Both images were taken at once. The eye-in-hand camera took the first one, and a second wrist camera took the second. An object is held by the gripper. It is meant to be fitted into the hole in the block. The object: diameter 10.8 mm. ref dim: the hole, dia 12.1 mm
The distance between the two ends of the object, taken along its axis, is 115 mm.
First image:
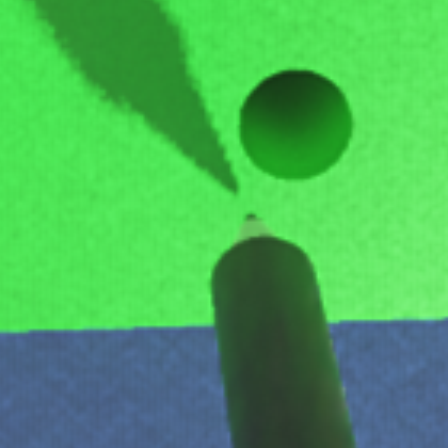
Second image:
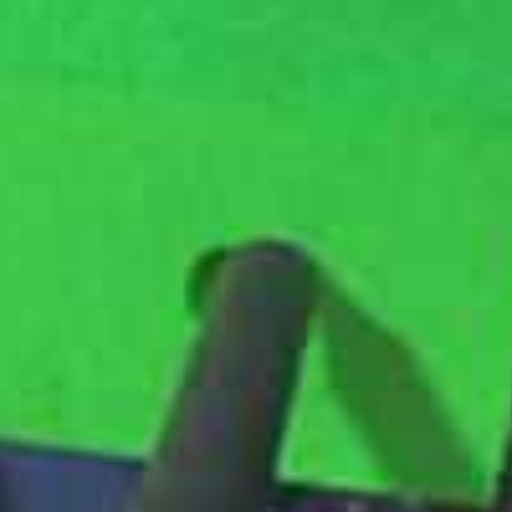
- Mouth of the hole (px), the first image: (295, 125)
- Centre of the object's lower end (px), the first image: (251, 216)
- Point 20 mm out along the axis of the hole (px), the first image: (317, 201)
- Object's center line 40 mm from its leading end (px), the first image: (290, 428)
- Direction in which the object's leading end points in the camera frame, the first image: [-0.15, -0.64, 0.76]
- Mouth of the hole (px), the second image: (235, 292)
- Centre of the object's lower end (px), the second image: (283, 234)
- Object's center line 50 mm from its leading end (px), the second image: (220, 445)
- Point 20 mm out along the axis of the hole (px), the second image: (209, 380)
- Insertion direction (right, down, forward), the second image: [0.20, -0.56, 0.80]
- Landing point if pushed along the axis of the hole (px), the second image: (285, 226)
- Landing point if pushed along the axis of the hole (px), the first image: (249, 209)
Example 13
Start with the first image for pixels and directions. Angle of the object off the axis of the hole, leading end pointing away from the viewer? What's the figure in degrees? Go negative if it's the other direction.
-4
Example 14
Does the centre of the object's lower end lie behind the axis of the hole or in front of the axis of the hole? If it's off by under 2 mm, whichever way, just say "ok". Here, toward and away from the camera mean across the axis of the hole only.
Behind
